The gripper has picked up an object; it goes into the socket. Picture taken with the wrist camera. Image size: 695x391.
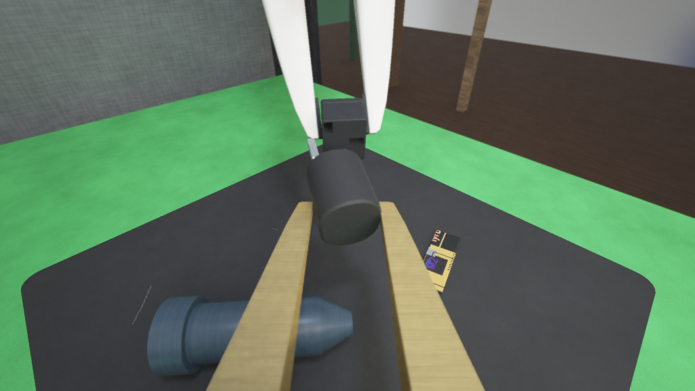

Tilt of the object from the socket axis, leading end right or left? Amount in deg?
10° left

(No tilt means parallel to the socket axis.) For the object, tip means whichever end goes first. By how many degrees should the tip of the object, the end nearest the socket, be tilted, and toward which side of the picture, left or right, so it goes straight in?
10° to the right

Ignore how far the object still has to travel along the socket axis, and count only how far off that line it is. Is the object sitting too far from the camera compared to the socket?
Yes

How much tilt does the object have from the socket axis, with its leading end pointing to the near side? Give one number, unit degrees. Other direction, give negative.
1

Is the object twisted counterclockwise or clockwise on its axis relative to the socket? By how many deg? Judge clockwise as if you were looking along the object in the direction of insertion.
0°

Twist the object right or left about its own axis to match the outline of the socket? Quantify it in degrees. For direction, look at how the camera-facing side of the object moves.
0°
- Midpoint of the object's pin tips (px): (327,153)
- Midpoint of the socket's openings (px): (344,141)
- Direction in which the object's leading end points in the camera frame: [-0.26, -0.73, 0.63]
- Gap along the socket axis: 3.9 mm
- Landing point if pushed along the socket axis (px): (327,149)
